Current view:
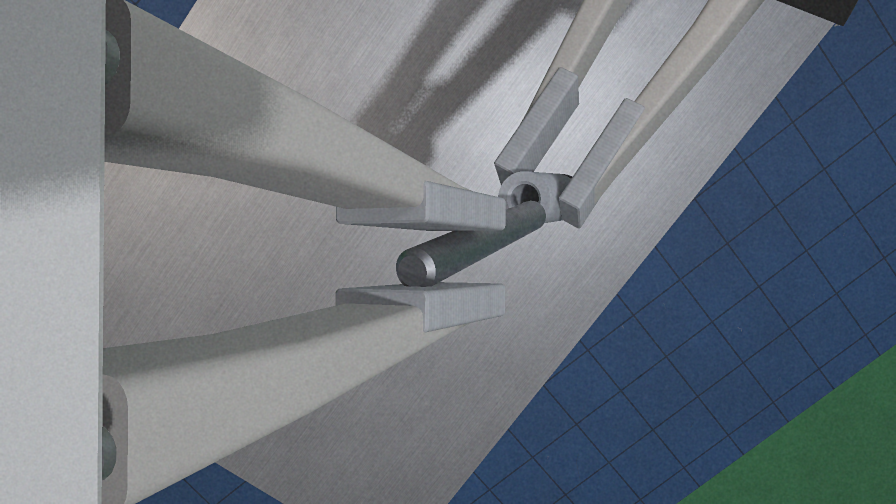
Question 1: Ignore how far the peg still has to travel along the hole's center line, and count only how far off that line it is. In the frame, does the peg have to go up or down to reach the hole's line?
It has to go up in the frame.
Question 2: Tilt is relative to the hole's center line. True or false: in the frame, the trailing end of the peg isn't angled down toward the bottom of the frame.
False
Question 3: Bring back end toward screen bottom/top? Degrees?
Toward screen top, 6°
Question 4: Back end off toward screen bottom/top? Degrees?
Toward screen bottom, 6°
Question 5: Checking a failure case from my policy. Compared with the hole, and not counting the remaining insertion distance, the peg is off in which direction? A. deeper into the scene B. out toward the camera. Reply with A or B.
B
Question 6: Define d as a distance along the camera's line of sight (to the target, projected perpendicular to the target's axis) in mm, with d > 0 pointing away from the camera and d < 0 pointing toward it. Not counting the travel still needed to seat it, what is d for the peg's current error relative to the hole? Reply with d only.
-5
